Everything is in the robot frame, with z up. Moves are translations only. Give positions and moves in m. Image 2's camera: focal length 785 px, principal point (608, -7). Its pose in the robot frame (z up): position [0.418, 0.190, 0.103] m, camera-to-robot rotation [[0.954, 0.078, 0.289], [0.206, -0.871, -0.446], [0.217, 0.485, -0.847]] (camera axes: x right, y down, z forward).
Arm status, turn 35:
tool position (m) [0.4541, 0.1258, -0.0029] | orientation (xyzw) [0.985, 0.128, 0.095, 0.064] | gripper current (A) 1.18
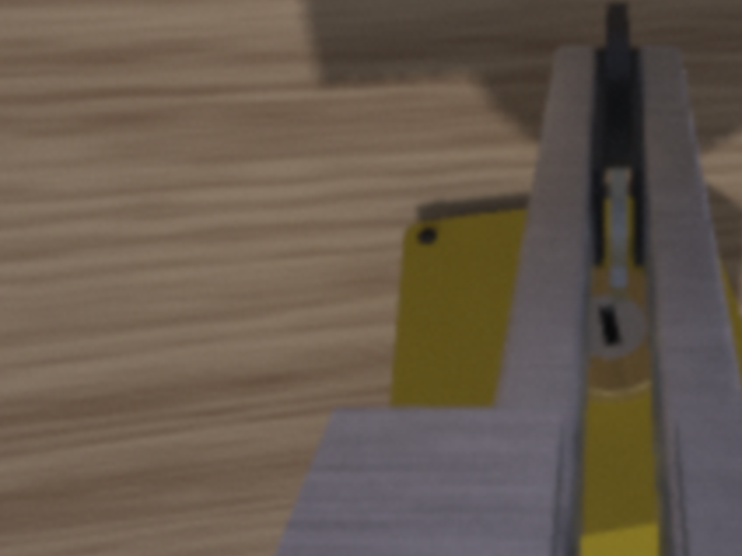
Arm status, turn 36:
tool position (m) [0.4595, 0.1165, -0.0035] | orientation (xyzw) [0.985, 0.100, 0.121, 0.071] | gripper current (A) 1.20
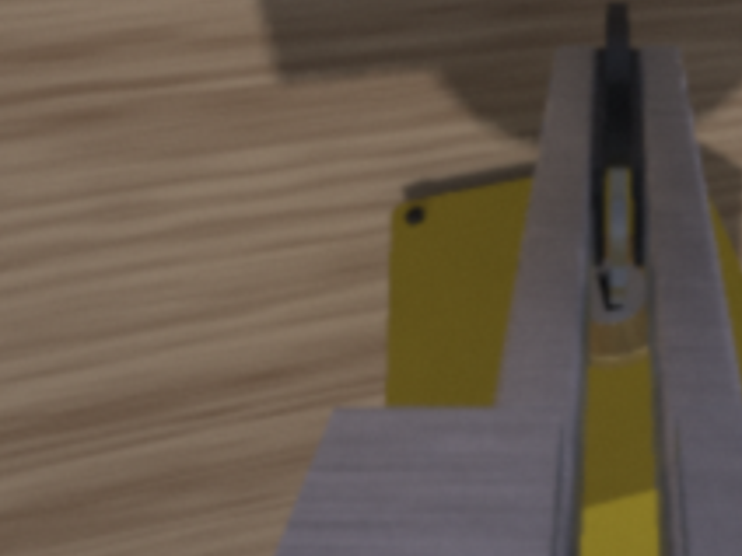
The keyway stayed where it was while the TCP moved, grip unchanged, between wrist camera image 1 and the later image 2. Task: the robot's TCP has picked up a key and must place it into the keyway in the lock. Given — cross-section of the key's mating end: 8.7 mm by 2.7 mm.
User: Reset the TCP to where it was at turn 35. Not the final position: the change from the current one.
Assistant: [-0.0054, 0.0093, 0.0006]
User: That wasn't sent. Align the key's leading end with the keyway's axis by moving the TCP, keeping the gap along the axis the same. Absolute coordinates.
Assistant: [0.4584, 0.1162, -0.0071]
